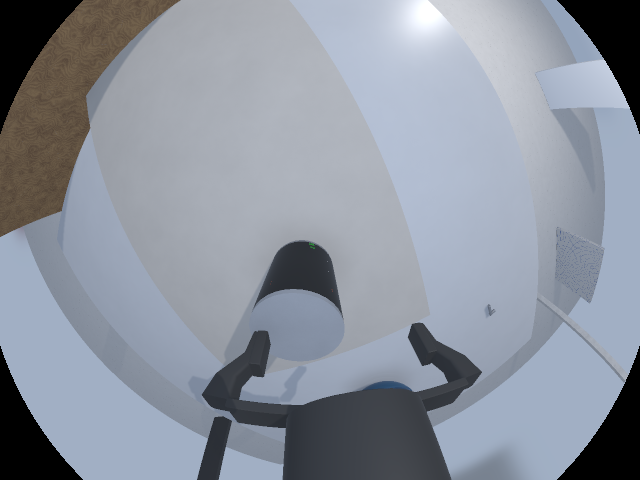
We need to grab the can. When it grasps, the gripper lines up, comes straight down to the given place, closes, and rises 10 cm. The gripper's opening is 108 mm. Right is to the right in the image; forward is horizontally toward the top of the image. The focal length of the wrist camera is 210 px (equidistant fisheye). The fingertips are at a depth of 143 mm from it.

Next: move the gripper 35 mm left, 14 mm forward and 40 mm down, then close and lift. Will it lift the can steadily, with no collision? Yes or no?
Yes

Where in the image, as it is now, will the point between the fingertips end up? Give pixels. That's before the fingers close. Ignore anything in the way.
[297, 294]
